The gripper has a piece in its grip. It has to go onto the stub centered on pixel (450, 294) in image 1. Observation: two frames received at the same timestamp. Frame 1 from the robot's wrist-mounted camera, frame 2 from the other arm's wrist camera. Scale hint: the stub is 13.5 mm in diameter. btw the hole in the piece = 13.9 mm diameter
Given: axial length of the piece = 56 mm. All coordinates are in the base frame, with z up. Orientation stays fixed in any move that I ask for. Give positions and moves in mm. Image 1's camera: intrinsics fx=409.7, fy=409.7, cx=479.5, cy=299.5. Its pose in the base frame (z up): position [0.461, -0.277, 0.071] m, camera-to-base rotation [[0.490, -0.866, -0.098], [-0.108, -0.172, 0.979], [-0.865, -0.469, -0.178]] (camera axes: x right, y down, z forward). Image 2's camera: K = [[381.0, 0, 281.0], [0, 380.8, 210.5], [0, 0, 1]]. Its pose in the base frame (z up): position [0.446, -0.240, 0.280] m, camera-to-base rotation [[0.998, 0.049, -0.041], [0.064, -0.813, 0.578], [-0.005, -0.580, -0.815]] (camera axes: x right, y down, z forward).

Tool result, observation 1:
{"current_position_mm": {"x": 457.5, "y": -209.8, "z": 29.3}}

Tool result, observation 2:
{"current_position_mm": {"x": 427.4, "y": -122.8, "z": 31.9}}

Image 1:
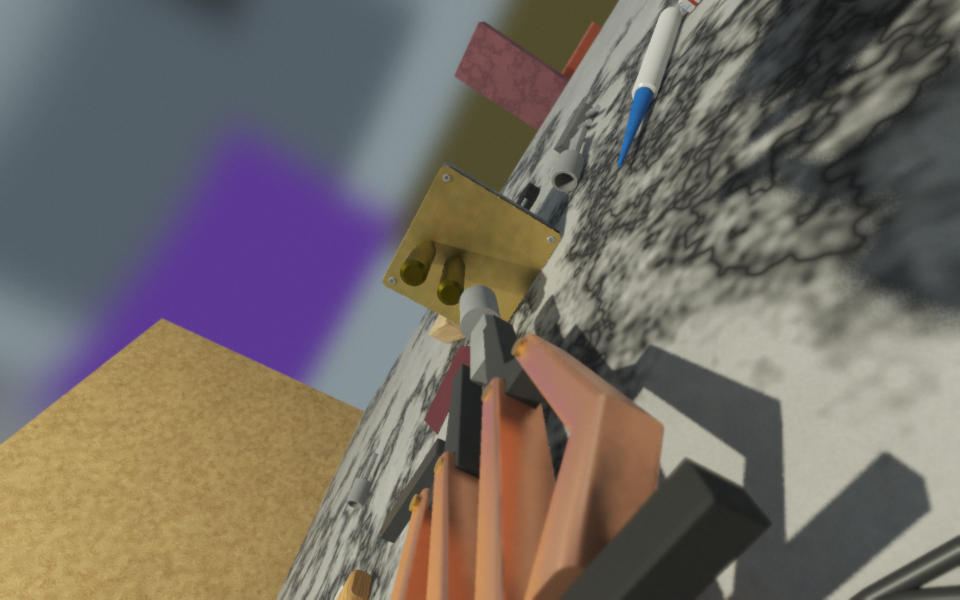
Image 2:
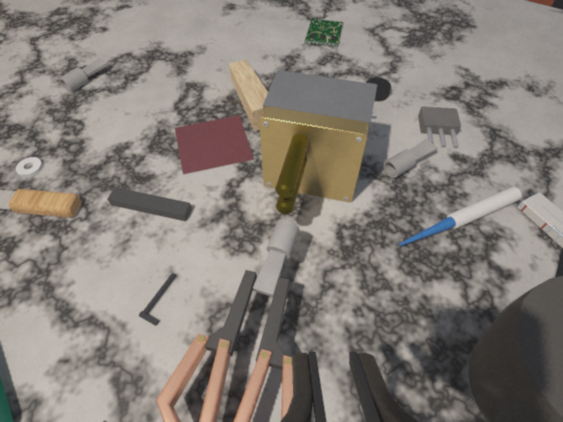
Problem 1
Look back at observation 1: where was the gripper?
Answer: {"x": 457.5, "y": -209.8, "z": 29.3}
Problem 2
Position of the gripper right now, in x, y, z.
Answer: {"x": 427.4, "y": -122.8, "z": 31.9}
